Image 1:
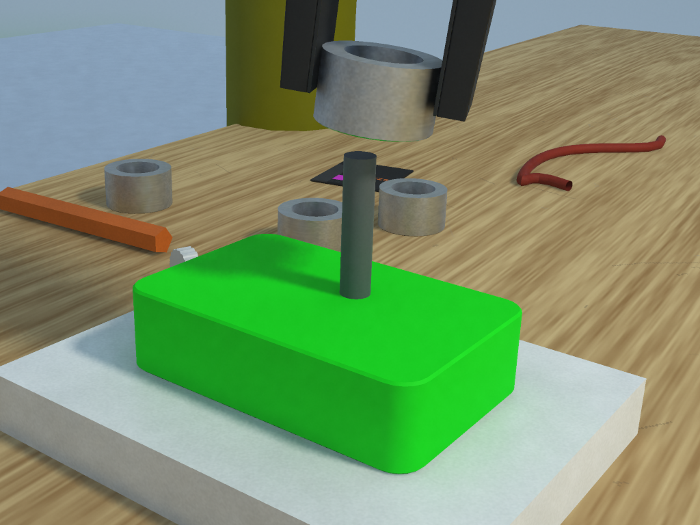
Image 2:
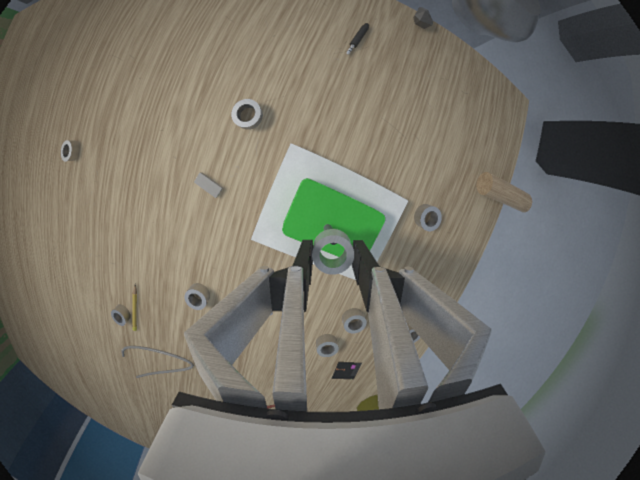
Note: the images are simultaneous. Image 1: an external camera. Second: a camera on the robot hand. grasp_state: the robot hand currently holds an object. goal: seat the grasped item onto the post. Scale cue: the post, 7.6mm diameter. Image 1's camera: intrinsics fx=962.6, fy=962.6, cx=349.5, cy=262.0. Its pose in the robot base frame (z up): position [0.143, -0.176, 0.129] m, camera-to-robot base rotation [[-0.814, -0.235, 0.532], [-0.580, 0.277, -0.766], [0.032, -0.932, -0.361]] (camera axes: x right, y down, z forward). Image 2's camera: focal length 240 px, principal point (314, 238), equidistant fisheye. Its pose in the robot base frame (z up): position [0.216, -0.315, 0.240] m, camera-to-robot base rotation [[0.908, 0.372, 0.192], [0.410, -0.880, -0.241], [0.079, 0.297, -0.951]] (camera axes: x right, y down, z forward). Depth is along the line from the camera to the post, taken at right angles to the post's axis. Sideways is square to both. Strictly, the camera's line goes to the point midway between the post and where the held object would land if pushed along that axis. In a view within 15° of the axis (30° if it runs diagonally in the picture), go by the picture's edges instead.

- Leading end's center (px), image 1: (373, 124)
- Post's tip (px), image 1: (360, 155)
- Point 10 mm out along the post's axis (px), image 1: (361, 112)
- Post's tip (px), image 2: (333, 240)
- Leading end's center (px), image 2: (332, 247)
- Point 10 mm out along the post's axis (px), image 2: (336, 244)
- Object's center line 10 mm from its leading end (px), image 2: (332, 252)
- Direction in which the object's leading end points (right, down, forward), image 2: [0.03, -0.30, 0.95]
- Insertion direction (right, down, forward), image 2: [-0.08, -0.30, 0.95]
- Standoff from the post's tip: 6.7 mm
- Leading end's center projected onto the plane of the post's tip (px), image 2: (330, 244)
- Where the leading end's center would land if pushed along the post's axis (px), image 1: (371, 152)
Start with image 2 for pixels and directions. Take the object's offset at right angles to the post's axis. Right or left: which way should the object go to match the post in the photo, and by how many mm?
Right, 3.4 mm
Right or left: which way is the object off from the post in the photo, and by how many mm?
Left, 3.4 mm
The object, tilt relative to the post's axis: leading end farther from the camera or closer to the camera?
Farther
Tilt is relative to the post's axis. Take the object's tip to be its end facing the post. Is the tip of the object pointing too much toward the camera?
No
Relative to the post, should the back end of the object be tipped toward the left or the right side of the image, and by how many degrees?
Toward the right side, 6 degrees
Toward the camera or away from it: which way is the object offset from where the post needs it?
Away
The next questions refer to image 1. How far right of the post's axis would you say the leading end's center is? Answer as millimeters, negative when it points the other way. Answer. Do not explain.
+2.7
